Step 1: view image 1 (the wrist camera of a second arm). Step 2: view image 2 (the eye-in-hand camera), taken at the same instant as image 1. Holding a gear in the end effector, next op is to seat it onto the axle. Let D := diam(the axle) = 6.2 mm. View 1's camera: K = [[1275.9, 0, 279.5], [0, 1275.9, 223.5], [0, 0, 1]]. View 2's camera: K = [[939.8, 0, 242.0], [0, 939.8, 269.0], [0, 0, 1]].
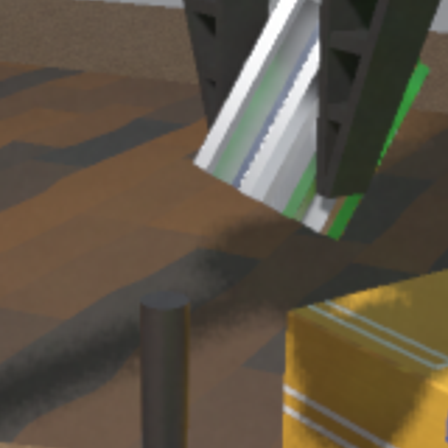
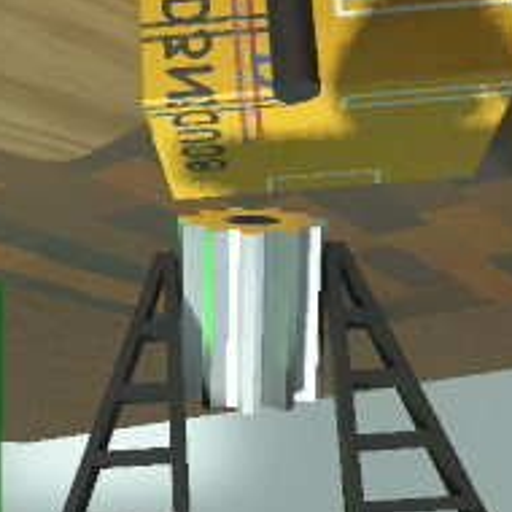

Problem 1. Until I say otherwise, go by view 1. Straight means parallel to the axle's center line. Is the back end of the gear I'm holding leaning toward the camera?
No.

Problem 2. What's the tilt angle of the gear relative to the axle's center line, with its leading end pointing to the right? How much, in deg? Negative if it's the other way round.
-27.1

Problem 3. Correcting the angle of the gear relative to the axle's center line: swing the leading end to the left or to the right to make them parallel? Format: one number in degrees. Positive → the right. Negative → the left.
27.1

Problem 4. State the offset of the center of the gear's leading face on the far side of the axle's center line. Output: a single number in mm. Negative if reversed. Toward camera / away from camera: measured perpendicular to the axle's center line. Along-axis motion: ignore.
0.2
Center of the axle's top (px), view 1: [164, 300]
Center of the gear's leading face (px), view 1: [266, 201]
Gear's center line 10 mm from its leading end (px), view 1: [304, 130]
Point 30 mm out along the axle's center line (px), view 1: [165, 64]
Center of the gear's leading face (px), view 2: [252, 220]
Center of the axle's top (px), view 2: [297, 92]
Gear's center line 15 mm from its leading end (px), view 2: [250, 327]
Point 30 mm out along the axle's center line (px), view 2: [317, 320]
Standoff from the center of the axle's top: 13.2 mm
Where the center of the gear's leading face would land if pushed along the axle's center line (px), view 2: [245, 130]
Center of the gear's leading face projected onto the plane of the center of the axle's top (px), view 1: [263, 300]
